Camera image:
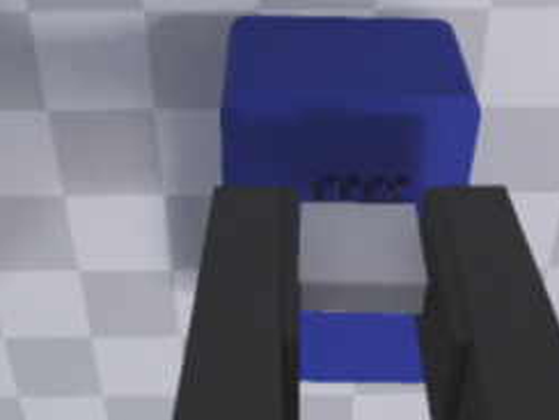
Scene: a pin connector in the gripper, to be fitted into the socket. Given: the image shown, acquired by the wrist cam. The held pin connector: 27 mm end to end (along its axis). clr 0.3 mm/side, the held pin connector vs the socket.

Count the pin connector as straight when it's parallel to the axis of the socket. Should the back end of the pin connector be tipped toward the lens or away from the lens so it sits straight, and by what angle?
Away from the lens, 7°

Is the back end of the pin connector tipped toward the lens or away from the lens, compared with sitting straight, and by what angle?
Toward the lens, 7°

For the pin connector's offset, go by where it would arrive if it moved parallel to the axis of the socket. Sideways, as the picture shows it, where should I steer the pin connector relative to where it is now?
Further right

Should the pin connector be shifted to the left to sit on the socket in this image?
No

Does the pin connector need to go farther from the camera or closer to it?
Farther from the camera, by 1 mm.
